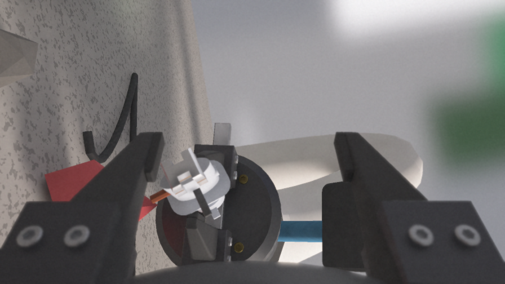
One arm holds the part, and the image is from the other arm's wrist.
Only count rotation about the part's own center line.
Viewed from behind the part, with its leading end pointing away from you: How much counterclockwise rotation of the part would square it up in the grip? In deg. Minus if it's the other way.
31
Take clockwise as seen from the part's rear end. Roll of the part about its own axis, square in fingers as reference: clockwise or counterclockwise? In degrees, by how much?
Clockwise, 31°
